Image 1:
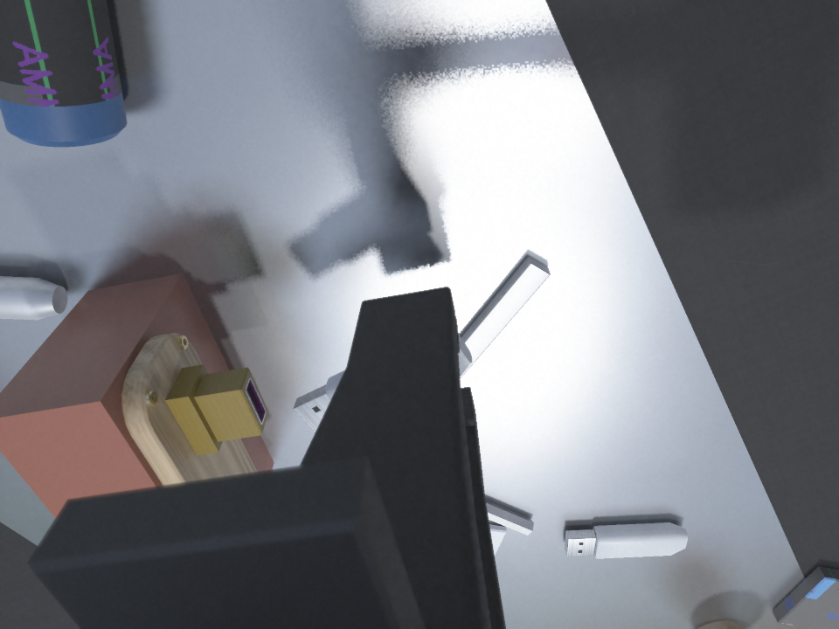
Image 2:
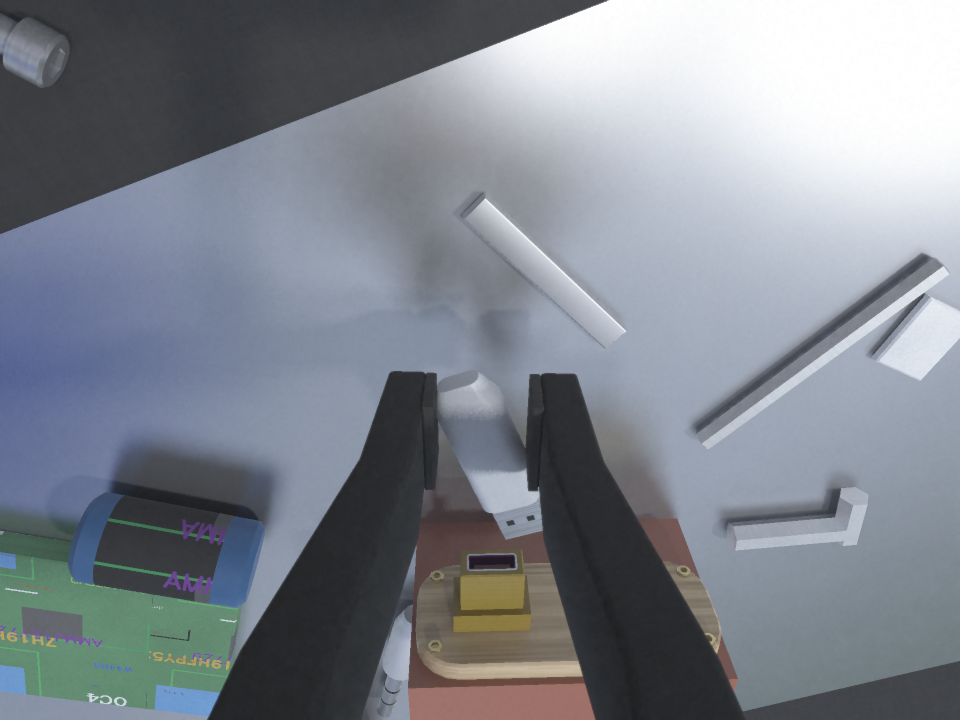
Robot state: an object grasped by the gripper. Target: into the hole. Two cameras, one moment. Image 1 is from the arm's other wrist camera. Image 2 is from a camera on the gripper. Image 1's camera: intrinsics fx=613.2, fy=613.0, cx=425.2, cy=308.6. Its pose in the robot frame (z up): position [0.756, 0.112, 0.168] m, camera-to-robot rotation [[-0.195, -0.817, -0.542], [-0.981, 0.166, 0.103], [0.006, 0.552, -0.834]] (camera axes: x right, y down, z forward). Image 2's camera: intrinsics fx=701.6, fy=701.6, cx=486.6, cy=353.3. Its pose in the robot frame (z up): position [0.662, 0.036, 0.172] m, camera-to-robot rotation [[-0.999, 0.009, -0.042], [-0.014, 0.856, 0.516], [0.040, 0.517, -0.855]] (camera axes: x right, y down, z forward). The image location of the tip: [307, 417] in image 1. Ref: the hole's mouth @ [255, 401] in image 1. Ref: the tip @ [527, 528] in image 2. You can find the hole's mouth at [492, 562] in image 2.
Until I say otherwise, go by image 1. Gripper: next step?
Tilt the object's tail end 14° down in the image and 15° away from the camera, pivoting on its tip. Twist it 2° counterclockwise, as seen from its tail end. Move the object 6.7 mm up in the image and 5.8 mm toward the camera. Then slide it straight in.

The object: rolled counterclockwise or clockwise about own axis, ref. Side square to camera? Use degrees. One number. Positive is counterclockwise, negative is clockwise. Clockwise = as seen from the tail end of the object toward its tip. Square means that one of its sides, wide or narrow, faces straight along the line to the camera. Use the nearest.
+32
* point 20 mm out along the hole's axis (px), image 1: [326, 390]
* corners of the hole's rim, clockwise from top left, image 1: [250, 378], [265, 411], [261, 423], [245, 390]
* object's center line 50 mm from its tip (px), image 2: [457, 381]
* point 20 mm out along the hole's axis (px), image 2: [493, 506]
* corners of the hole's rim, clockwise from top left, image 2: [468, 555], [514, 554], [515, 568], [468, 569]
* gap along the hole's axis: 12.0 mm
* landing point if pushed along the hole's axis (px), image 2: [525, 561]
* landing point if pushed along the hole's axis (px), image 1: [266, 423]

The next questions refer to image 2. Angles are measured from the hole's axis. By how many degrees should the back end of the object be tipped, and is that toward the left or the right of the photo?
20°, toward the right.

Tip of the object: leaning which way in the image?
Right
